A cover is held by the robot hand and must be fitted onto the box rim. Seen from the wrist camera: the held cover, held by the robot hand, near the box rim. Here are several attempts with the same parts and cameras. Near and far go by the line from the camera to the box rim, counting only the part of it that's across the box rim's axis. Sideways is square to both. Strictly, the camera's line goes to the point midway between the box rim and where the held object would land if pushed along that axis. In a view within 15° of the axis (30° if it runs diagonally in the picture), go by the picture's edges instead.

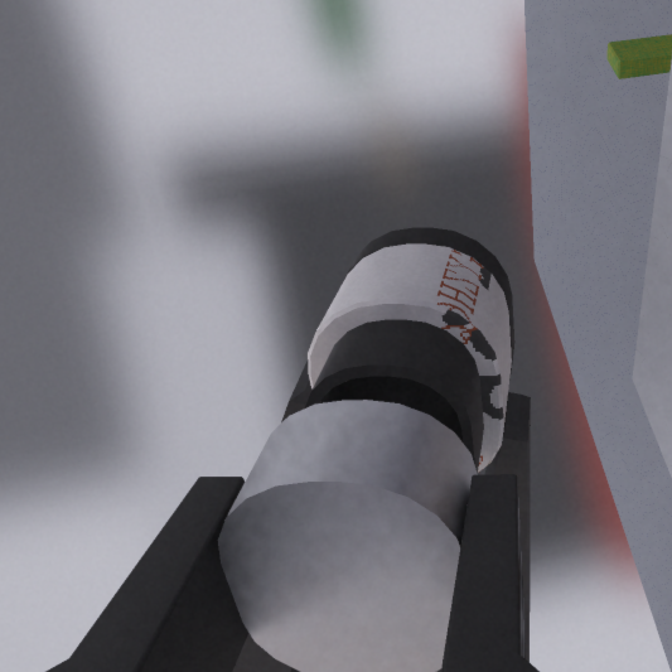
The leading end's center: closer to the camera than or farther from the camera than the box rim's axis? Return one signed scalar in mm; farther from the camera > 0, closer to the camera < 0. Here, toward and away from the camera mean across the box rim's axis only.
0.0
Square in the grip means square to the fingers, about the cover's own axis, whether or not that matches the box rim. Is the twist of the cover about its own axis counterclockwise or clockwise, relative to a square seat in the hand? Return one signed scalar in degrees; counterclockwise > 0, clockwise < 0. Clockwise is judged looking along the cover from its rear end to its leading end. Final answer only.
0
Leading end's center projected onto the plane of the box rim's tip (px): (392, 453)

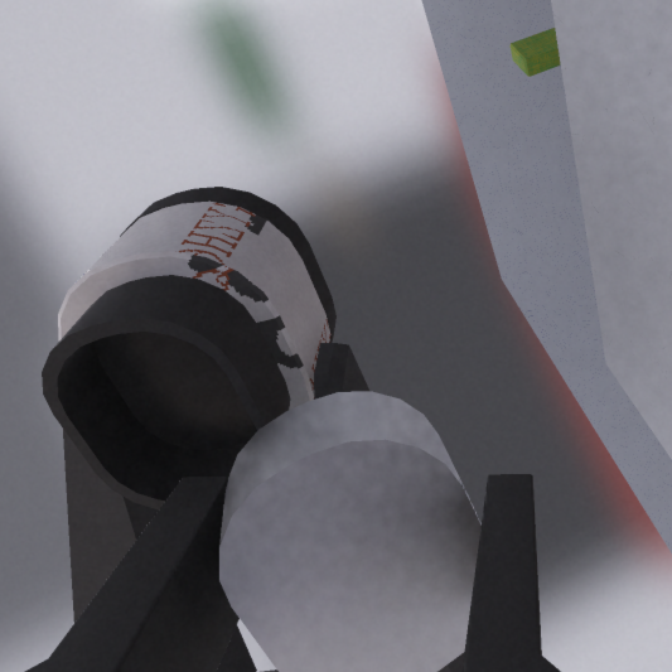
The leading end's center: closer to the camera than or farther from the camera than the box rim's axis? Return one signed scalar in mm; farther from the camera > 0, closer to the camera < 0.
1.0
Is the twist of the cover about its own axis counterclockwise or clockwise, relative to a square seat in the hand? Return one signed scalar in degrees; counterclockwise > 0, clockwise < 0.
19
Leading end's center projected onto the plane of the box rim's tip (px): (364, 472)

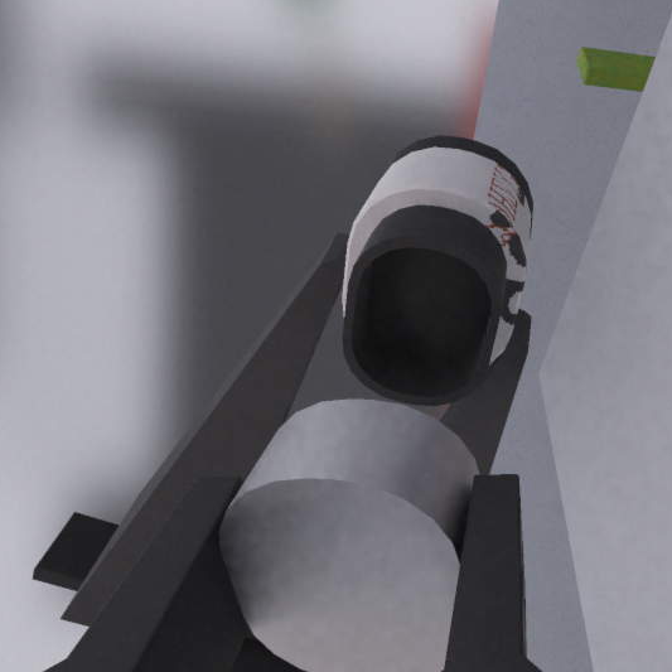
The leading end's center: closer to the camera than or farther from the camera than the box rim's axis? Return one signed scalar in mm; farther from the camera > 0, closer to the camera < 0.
12.5
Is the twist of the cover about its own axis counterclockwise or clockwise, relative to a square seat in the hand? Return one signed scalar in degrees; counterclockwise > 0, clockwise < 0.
0
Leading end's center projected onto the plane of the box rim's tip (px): (417, 385)

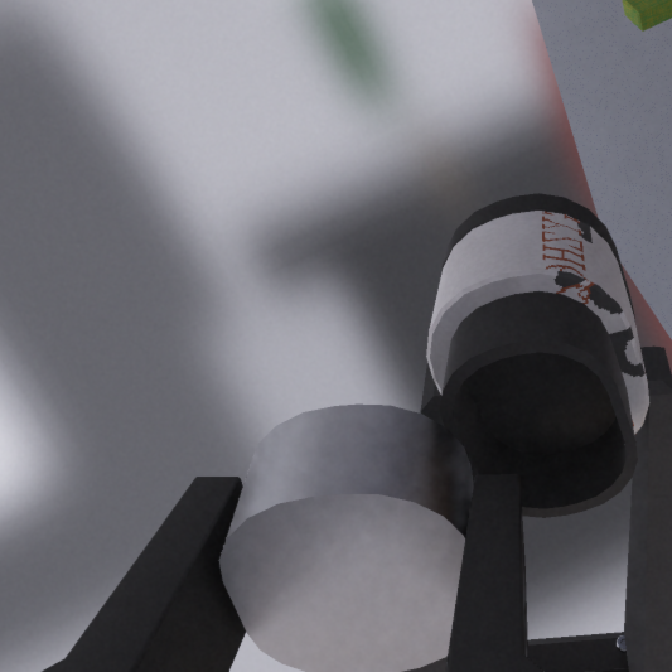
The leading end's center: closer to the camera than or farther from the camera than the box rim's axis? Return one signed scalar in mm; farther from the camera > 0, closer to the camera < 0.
12.3
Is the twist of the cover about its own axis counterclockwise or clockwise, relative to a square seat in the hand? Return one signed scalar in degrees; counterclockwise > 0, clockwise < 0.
0
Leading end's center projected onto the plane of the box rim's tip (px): (375, 480)

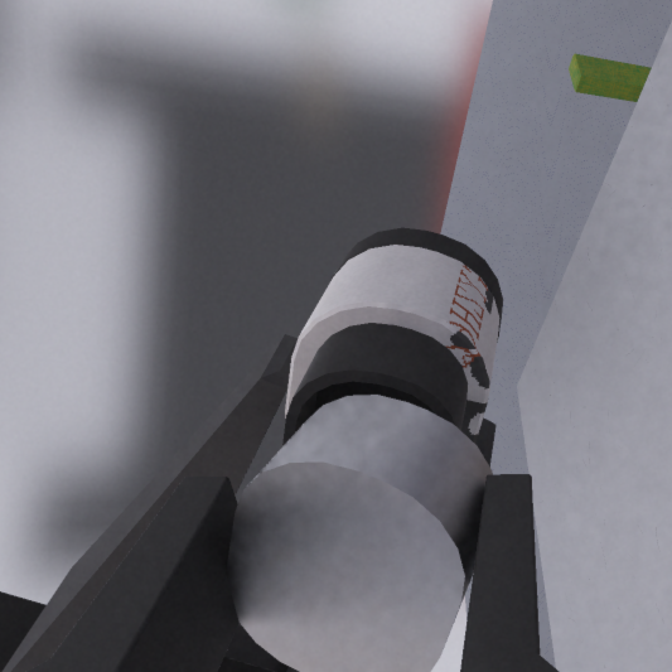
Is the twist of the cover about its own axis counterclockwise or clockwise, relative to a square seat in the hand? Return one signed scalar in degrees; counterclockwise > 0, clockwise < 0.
-19
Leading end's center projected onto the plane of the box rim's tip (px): (399, 468)
